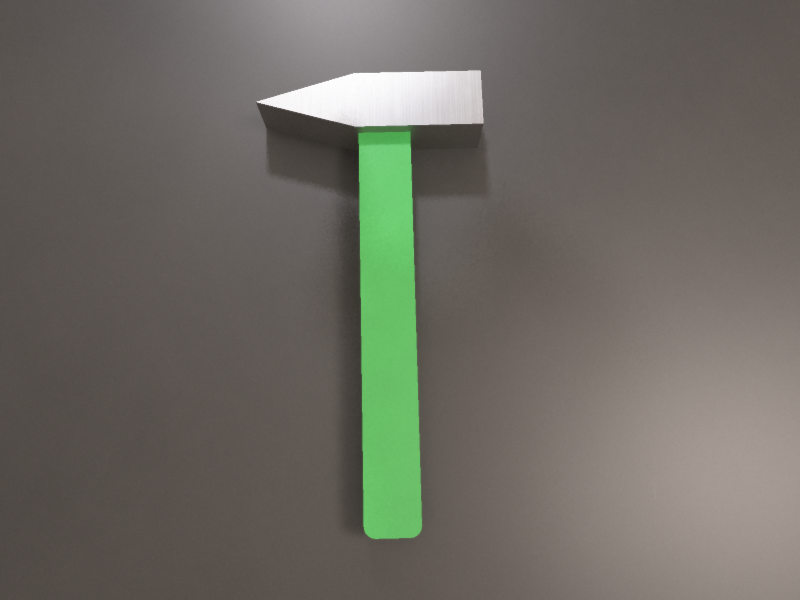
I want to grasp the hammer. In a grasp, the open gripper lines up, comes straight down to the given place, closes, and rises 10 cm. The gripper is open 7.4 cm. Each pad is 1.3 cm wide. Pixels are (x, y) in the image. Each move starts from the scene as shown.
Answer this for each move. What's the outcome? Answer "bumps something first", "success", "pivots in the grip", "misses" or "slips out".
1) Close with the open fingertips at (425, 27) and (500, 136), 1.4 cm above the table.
slips out
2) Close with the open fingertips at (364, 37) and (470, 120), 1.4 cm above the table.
bumps something first
